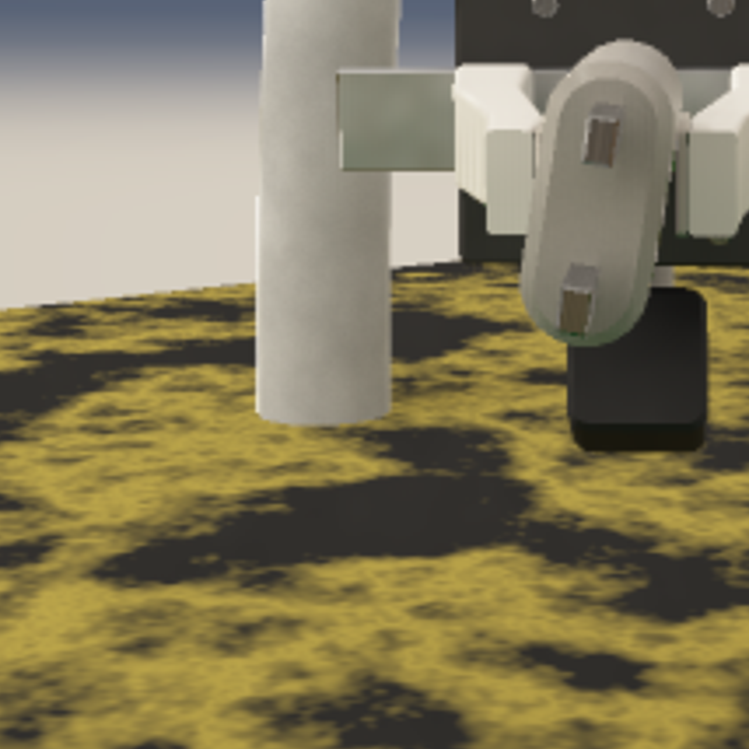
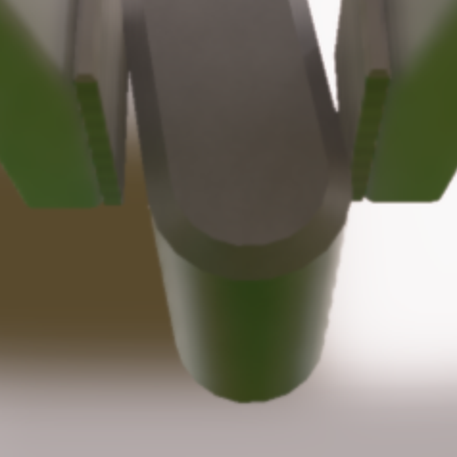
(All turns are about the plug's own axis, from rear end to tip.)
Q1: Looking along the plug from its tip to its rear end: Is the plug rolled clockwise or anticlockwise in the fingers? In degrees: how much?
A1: 9° clockwise

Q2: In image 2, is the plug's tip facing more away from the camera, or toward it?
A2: Away
